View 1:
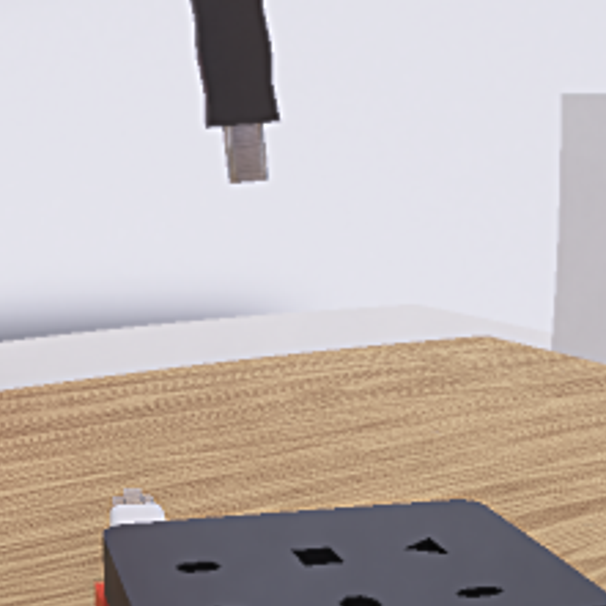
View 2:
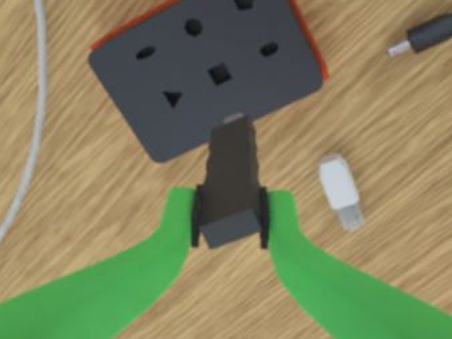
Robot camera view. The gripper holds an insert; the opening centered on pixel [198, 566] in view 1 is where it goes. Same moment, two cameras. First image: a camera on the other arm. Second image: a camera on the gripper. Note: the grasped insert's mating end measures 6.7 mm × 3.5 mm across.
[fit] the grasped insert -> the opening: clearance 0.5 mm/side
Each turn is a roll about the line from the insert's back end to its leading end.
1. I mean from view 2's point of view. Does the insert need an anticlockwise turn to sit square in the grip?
no
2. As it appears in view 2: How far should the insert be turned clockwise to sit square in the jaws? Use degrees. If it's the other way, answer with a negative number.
24.5
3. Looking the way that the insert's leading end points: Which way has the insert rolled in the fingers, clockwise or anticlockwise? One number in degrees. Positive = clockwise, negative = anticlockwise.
-24.5
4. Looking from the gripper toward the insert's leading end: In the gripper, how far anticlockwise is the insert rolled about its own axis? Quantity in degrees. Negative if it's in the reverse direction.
24.5
